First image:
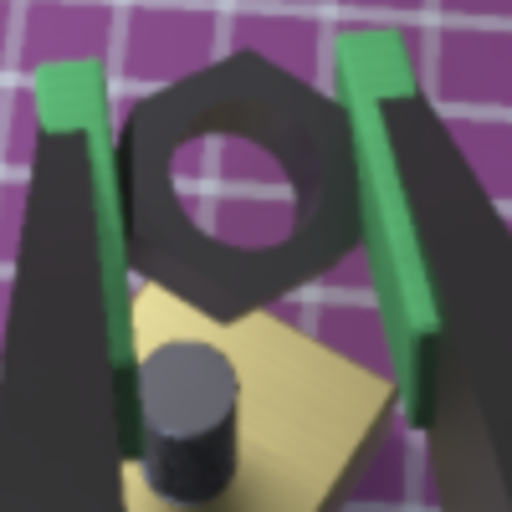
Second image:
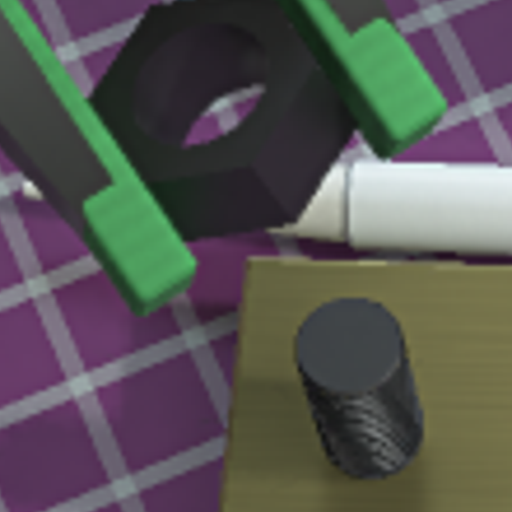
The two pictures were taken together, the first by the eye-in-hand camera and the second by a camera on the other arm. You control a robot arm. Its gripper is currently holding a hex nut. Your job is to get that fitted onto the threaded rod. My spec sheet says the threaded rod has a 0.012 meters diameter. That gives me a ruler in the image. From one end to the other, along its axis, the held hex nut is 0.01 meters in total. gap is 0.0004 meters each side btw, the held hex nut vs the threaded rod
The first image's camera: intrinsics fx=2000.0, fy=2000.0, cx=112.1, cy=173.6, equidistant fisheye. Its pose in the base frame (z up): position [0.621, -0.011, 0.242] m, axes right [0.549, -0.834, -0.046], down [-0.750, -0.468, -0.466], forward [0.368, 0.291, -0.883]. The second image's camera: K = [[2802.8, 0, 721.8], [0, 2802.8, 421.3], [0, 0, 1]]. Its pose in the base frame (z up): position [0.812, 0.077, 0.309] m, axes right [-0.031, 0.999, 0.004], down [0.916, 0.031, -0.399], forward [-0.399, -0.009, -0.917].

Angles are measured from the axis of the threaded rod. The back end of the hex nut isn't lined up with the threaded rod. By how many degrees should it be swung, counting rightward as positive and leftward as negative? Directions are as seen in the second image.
+13°
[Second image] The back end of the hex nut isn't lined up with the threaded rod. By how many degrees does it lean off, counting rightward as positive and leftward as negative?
-13°
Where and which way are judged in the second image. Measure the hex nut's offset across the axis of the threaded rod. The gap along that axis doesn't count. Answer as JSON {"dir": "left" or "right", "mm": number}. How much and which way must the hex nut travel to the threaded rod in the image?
{"dir": "right", "mm": 4.0}
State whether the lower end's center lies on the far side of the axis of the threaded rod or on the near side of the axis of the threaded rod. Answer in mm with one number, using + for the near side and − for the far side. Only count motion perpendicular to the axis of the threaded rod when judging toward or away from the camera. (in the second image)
0.0
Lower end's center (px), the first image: (223, 204)
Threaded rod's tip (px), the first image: (185, 386)
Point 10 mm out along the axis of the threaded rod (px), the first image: (184, 351)
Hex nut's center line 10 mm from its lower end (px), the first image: (247, 173)
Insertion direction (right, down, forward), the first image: [0.05, 0.47, 0.88]
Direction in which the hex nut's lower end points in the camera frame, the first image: [-0.15, 0.27, 0.95]
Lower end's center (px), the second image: (246, 145)
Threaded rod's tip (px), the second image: (348, 344)
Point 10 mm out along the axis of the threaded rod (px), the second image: (337, 303)
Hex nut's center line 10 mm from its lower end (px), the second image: (200, 84)
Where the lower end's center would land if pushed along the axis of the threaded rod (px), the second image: (311, 355)
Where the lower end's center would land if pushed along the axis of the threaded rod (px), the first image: (221, 394)
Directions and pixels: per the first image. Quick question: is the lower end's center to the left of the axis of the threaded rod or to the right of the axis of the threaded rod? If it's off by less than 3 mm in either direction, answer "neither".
Right
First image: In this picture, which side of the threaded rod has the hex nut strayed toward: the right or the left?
It has strayed toward the right.
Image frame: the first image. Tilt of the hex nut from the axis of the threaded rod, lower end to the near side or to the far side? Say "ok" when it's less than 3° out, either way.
Far side
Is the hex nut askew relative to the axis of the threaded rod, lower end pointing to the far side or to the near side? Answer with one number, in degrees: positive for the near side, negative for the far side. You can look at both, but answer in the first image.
-12
